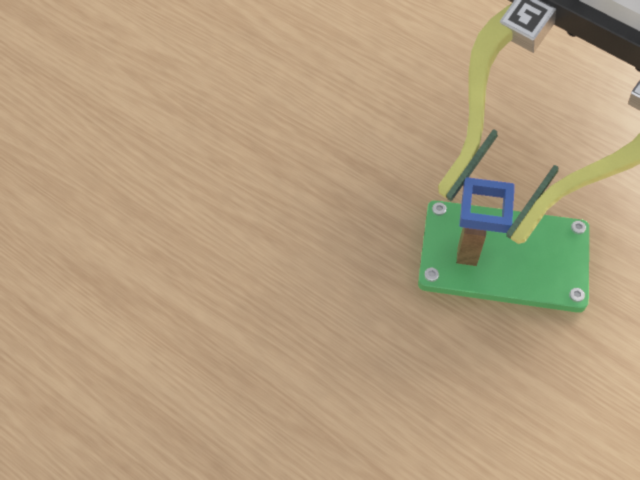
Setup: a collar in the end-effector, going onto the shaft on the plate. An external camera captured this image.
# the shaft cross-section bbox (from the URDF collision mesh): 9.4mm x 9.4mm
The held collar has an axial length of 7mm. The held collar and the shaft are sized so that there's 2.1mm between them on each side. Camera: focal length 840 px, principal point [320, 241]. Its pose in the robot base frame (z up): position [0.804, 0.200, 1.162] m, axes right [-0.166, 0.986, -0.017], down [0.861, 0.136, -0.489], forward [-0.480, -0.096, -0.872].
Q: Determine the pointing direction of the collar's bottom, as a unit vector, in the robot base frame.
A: [0.00, 0.00, -1.00]
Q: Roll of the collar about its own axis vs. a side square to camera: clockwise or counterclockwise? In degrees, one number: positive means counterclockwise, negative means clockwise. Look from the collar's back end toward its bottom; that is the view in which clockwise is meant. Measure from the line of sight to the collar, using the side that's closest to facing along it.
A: +10
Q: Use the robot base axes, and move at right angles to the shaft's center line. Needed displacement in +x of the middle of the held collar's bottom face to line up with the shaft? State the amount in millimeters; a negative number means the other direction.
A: 0
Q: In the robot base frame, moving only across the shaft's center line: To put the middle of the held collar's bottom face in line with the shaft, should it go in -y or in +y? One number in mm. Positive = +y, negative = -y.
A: -2
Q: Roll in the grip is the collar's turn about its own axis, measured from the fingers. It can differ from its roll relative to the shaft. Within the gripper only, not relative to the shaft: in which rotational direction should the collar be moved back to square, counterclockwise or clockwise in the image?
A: Clockwise
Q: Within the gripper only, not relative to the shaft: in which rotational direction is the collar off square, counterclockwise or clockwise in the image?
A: Counterclockwise
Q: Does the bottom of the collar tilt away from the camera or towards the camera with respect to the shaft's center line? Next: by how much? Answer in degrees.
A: 0 degrees
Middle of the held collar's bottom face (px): [485, 209]
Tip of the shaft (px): [475, 225]
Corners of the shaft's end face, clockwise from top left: [465, 214], [487, 217], [486, 236], [464, 233]
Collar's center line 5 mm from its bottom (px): [487, 203]
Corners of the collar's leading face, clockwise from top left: [463, 185], [511, 192], [509, 234], [458, 227]
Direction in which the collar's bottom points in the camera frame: [0.02, 0.49, 0.87]
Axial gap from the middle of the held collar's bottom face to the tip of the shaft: 14 mm
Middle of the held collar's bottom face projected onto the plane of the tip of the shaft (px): [480, 226]
